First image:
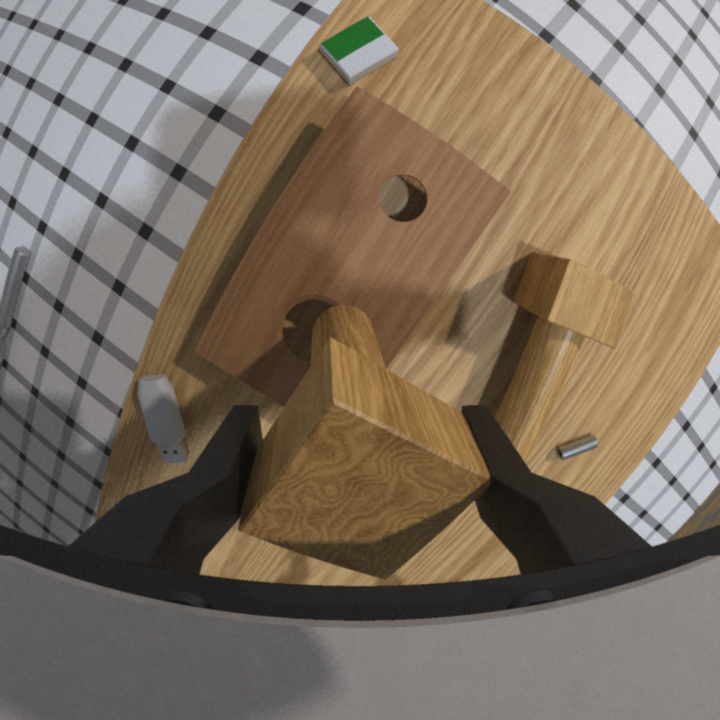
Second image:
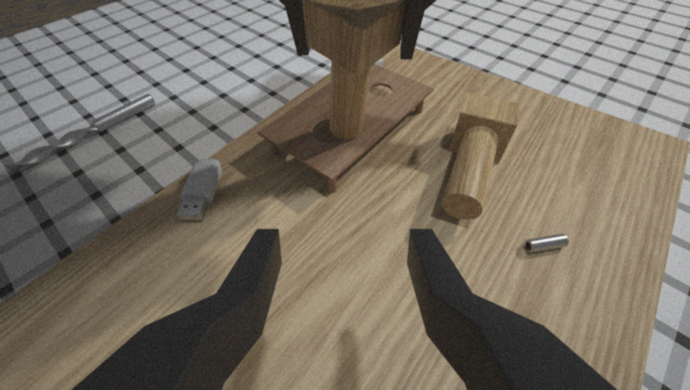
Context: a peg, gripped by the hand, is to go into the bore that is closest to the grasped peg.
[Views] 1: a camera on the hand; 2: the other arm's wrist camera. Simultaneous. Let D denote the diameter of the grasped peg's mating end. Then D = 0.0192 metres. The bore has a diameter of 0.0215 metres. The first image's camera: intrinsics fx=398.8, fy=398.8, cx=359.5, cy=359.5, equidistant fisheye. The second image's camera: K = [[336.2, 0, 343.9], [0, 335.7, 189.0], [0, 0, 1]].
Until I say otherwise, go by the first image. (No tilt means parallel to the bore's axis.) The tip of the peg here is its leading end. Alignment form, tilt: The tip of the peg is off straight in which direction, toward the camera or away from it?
The tip is off straight by 5.2° toward the camera.
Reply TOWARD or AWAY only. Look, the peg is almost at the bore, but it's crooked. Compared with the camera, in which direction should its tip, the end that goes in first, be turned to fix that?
AWAY
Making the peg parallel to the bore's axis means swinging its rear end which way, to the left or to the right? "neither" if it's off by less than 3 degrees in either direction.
left
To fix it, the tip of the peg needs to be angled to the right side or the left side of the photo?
It needs to be angled to the right side.
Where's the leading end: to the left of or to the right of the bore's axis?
right
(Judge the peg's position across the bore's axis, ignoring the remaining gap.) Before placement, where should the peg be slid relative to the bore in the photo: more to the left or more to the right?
It should be slid more to the left.
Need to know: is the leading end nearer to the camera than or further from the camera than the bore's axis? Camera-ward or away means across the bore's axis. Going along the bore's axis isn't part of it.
nearer
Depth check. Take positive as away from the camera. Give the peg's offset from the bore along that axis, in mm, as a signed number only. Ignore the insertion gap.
-3.1
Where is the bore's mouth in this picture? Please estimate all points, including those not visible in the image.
(313, 332)
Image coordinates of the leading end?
(342, 333)
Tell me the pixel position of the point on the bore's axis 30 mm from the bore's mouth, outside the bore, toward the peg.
(300, 363)
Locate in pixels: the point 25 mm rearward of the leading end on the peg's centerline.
(347, 369)
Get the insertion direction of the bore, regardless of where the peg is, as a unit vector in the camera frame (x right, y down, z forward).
[0.00, -0.32, 0.95]
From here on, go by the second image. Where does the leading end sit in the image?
(346, 126)
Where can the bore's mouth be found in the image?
(329, 129)
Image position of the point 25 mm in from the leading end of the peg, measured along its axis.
(348, 93)
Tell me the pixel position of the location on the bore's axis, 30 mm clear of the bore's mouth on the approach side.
(327, 85)
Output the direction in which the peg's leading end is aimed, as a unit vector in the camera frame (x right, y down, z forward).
[-0.05, 0.53, 0.85]
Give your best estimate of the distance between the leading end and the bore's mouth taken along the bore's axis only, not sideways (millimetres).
2.7
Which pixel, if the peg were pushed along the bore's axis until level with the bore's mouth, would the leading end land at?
(346, 130)
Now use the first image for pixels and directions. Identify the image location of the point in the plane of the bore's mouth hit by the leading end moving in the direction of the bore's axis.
(343, 331)
